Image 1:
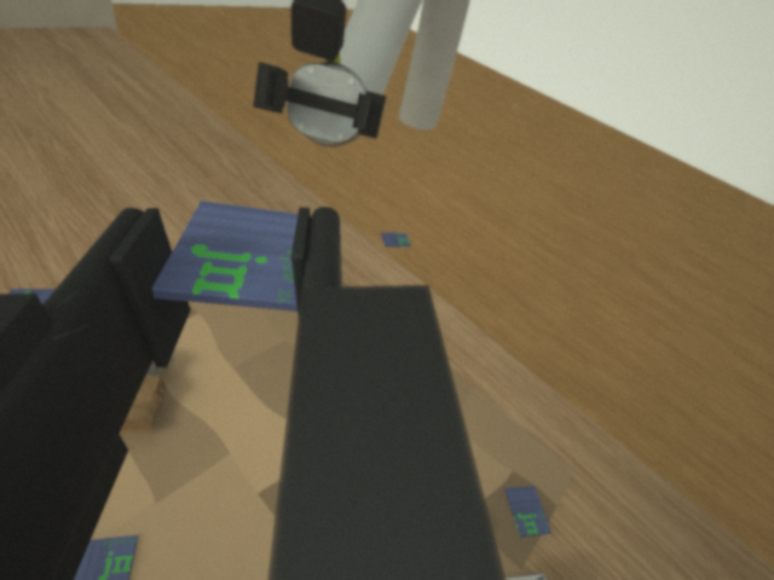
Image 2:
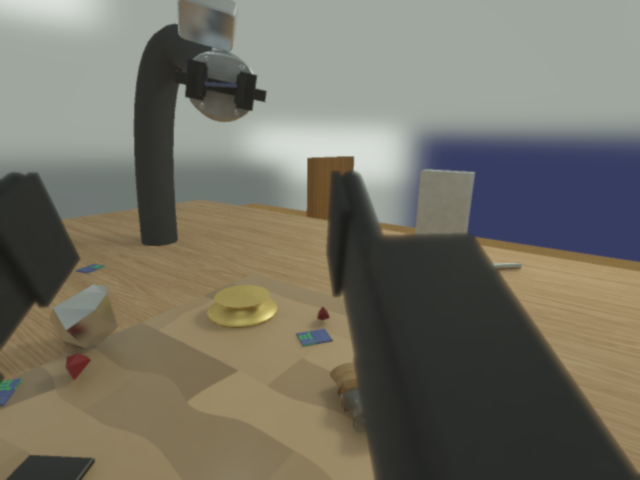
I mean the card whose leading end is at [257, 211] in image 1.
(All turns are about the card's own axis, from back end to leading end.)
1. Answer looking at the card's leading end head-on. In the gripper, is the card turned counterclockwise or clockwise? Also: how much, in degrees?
9.3 deg counterclockwise
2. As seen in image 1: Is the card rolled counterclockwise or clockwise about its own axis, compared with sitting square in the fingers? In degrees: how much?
9.3 deg clockwise
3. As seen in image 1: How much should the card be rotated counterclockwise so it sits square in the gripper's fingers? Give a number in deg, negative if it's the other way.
+9.3
